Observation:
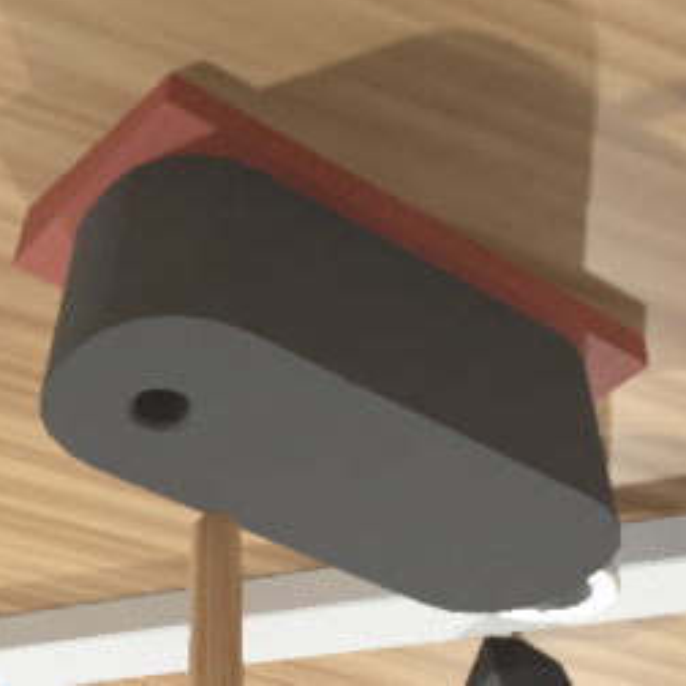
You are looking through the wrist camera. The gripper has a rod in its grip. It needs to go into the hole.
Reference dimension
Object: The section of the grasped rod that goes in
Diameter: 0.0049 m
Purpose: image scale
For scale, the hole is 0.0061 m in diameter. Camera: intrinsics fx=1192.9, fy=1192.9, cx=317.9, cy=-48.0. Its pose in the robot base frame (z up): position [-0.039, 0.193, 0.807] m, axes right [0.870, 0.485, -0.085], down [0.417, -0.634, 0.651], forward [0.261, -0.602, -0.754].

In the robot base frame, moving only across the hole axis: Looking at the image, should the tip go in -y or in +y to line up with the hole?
-y

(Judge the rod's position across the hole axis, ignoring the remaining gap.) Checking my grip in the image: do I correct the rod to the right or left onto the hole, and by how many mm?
Left, 6.4 mm

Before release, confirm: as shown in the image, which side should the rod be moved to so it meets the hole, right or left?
Left

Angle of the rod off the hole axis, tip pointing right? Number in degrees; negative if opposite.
-4

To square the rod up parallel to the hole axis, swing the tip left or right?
right

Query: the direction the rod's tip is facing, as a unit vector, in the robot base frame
[-0.13, -0.07, -0.99]

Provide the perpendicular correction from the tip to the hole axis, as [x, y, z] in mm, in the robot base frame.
[-6.4, -1.2, 0.3]

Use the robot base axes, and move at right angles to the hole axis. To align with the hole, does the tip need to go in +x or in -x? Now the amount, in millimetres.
-x, 6.4 mm

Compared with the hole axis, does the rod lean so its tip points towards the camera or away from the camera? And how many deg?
towards, 6 degrees

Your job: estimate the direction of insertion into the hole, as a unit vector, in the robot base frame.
[-0.02, -0.14, -0.99]

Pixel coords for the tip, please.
(215, 513)

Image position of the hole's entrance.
(161, 410)

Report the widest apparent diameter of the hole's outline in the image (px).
59 px

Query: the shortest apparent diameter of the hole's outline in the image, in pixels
36 px

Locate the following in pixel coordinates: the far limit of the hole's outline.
(160, 428)

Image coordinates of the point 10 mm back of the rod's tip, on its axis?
(215, 624)

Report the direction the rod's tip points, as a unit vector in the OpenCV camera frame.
[-0.06, -0.65, 0.76]

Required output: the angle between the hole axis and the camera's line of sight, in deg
56 degrees

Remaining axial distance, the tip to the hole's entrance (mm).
9.9 mm

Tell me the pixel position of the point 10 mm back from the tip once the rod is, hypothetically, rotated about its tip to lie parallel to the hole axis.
(207, 619)

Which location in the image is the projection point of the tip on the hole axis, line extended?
(150, 501)

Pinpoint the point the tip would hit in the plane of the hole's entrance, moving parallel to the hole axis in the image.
(222, 422)

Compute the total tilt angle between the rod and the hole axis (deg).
7 degrees
